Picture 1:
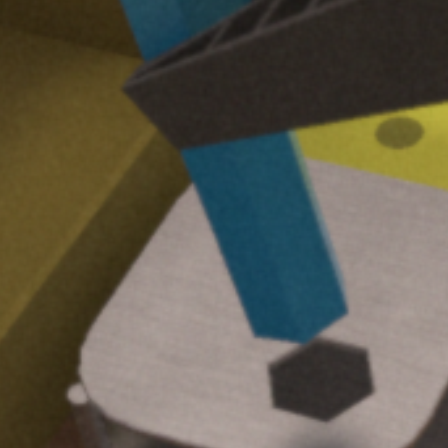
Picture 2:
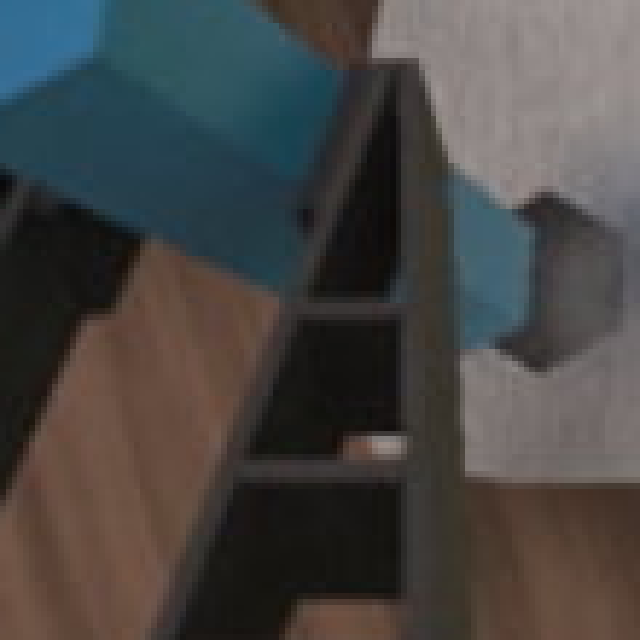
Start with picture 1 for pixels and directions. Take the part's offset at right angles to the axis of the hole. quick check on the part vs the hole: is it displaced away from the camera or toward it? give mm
toward the camera, 3 mm
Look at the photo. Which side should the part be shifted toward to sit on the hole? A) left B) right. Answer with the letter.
B
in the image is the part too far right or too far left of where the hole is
too far left
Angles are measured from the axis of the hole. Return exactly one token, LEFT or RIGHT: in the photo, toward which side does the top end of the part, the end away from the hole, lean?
LEFT
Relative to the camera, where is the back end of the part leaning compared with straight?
Away from the camera
